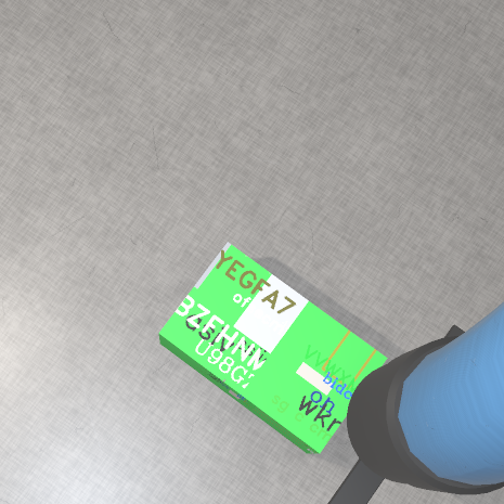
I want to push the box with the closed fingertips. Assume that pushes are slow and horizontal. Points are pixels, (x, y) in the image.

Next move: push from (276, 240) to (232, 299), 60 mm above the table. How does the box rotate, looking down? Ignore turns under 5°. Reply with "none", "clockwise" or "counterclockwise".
counterclockwise
